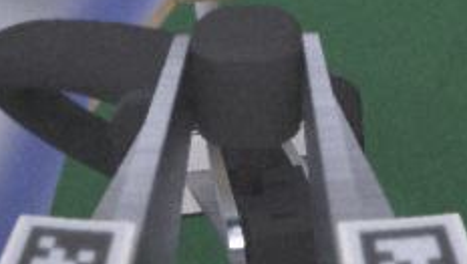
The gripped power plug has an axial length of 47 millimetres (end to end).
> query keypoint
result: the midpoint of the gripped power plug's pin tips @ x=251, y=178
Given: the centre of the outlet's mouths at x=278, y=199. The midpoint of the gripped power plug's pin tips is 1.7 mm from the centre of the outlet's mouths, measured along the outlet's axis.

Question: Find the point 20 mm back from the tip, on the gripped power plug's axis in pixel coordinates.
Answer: x=249, y=119

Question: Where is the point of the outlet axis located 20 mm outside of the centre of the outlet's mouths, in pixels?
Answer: x=276, y=140

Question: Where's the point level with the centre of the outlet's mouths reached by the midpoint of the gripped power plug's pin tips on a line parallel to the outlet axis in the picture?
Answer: x=251, y=183

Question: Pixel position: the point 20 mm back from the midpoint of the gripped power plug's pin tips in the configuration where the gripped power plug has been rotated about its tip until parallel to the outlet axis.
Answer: x=246, y=120

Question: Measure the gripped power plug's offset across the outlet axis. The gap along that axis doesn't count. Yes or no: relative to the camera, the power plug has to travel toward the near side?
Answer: Yes

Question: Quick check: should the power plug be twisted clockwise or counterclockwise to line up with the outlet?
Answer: counterclockwise

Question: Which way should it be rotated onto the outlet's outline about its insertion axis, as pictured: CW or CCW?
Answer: CCW

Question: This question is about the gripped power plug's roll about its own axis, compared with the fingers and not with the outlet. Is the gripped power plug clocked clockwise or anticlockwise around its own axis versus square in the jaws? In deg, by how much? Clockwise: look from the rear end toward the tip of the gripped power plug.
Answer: 0.0°

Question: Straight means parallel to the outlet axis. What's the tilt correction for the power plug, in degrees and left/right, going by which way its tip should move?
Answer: 1.6° right

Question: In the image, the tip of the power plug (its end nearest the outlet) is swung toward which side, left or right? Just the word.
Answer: left
